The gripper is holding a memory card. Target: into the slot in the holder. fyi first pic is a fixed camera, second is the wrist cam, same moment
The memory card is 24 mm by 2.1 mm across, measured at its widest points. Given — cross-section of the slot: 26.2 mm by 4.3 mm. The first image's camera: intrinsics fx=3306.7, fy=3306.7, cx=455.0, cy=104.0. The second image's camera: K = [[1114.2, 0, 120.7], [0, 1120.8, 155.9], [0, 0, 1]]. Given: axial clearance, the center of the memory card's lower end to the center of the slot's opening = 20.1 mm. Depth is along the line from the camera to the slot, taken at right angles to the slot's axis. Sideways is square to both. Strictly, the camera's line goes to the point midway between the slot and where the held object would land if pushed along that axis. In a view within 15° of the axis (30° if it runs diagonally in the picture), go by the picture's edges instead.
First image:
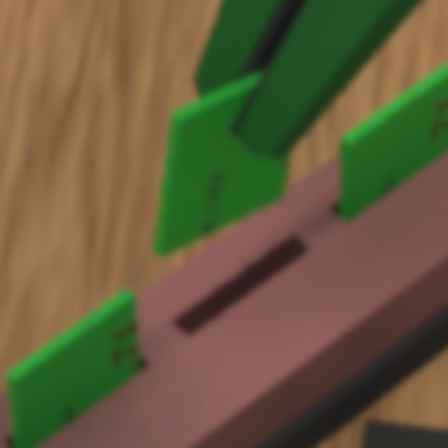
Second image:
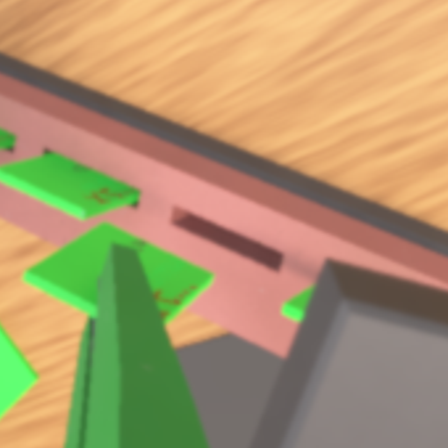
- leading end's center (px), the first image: (218, 225)
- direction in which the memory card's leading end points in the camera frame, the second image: [0.41, -0.21, 0.89]
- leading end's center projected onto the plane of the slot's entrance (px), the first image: (221, 298)
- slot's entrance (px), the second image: (224, 238)
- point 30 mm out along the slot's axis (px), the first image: (238, 173)
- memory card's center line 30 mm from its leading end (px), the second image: (89, 303)
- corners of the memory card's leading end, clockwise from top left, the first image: (152, 250), (275, 191), (283, 199), (160, 259)
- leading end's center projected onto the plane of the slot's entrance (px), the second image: (206, 229)
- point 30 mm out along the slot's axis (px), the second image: (149, 273)
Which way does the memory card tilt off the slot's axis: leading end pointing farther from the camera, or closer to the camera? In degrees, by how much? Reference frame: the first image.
closer, 5°
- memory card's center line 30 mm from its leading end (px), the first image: (238, 94)
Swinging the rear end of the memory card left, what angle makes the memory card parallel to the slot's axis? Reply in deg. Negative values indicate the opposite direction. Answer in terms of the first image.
7
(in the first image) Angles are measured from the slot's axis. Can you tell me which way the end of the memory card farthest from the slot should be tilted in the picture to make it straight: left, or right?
Left
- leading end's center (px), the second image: (157, 251)
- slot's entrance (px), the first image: (241, 284)
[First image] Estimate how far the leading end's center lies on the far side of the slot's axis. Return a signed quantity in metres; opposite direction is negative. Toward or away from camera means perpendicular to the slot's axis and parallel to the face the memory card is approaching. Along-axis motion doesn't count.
-0.003
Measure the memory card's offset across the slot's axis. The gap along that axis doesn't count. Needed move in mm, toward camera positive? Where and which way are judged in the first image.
-3 mm
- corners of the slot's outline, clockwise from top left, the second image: (173, 204), (284, 253), (278, 273), (168, 223)
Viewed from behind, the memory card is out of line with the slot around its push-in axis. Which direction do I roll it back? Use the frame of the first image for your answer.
Counterclockwise
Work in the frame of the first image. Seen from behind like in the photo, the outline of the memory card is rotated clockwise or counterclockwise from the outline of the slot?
clockwise
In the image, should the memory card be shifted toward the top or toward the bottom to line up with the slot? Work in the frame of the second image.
Toward the bottom
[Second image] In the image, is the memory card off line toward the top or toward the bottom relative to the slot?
Toward the top
